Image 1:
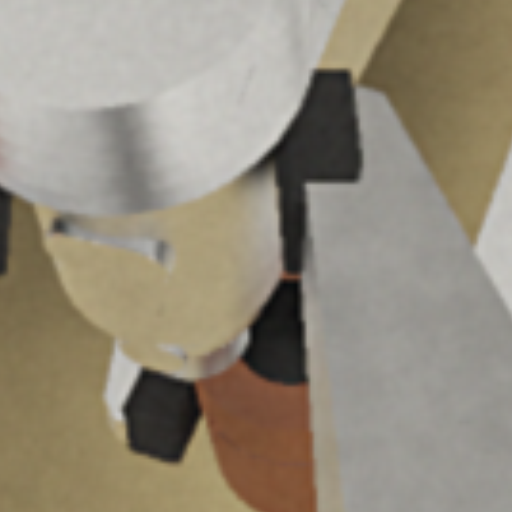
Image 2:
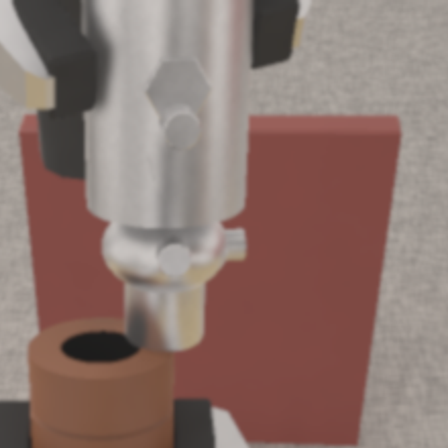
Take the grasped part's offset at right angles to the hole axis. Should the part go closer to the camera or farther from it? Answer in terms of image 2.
Closer

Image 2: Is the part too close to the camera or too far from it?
Too far

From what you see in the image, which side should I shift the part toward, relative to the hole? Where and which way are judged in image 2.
The left

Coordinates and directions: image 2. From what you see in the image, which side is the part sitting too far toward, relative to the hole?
The right

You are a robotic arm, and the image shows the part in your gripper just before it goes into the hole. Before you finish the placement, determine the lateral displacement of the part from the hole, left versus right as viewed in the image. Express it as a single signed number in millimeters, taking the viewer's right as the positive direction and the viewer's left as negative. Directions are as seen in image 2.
+7.8 mm
